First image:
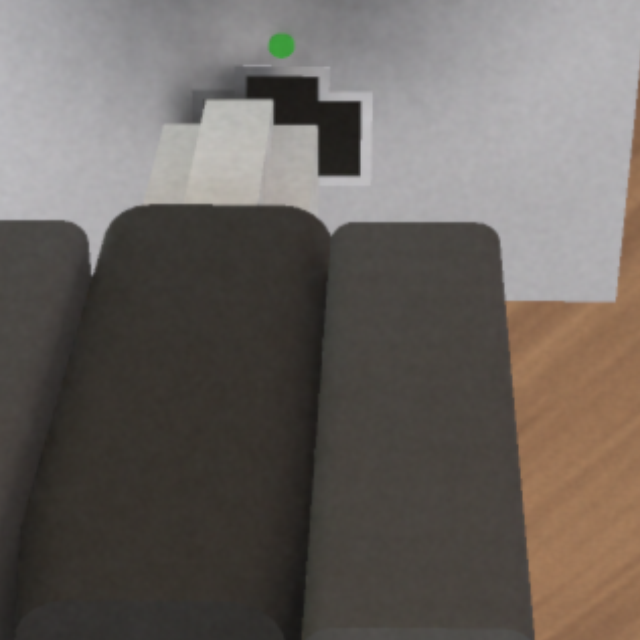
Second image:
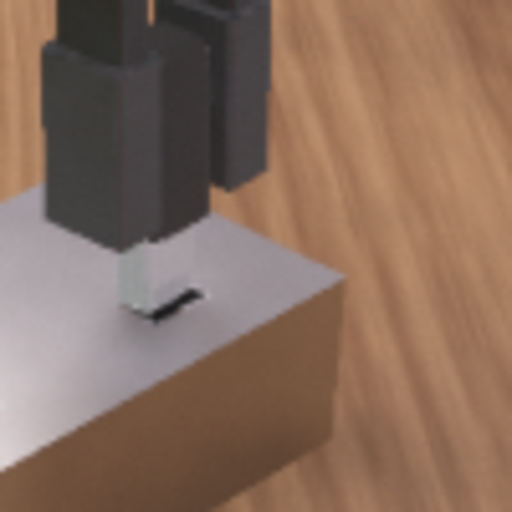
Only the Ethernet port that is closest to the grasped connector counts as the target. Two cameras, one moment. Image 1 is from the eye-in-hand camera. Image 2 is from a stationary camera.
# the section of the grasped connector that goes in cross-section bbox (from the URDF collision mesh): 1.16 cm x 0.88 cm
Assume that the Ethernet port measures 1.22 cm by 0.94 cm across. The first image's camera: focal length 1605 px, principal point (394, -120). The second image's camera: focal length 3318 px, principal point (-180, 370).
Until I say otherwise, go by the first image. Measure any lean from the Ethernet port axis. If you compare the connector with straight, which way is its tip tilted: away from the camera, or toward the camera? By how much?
Away from the camera, 2 degrees

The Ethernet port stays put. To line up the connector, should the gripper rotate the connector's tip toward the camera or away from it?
Rotate the tip 2° toward the camera.

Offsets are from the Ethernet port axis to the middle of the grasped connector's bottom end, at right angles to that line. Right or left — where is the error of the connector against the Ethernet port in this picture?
Left

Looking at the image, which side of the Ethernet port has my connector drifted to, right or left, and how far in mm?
Left, 2.9 mm

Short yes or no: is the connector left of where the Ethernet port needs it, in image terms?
Yes
